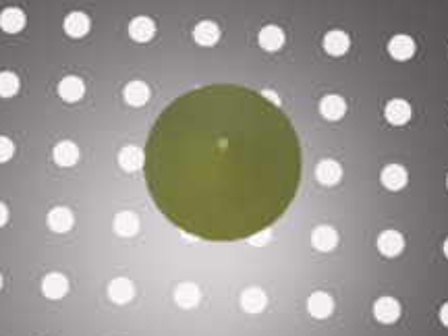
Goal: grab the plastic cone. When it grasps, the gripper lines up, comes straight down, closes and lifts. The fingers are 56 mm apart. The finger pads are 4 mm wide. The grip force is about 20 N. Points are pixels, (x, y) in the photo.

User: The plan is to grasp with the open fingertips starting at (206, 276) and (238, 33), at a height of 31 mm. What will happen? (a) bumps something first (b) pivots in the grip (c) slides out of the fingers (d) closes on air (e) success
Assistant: e
